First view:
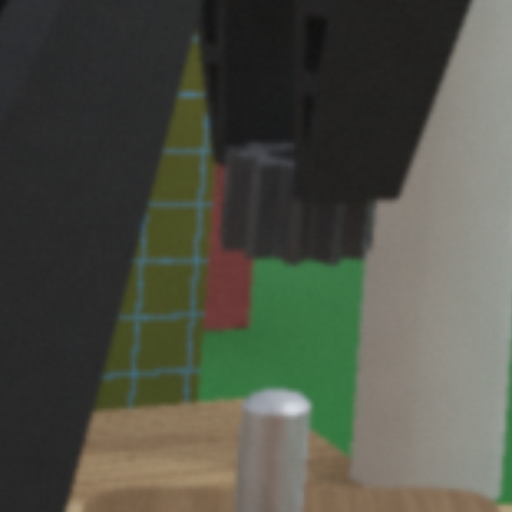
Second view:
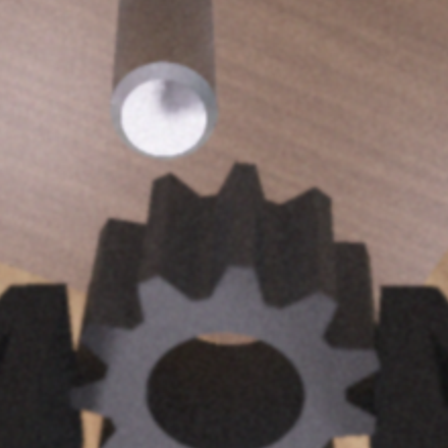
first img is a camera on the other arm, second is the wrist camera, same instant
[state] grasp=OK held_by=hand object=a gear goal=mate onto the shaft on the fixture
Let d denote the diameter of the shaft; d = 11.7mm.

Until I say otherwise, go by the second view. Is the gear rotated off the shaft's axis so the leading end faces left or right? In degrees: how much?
Right, 3°

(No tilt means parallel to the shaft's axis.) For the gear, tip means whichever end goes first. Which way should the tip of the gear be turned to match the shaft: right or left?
Left

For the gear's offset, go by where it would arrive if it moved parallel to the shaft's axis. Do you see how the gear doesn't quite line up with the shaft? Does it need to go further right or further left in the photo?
It needs to go further left.

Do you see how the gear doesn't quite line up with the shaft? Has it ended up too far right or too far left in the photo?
It's ended up too far right.

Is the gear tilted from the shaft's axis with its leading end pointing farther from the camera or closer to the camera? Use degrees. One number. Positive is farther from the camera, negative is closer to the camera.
0

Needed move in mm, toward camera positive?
4.9 mm

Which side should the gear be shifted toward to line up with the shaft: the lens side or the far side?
the lens side
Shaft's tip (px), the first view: (276, 397)
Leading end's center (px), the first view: (295, 247)
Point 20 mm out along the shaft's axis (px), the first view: (285, 281)
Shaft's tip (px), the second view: (163, 118)
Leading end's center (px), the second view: (230, 287)
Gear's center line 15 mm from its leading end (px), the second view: (225, 386)
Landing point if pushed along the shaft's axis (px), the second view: (223, 157)
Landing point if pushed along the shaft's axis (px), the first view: (285, 385)

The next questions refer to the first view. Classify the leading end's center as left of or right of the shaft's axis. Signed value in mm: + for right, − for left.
1.3
